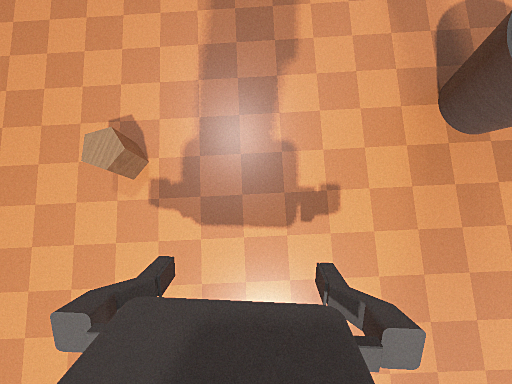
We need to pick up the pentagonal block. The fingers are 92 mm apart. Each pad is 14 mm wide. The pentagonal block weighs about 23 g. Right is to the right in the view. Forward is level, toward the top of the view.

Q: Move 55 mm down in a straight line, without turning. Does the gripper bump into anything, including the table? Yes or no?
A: No
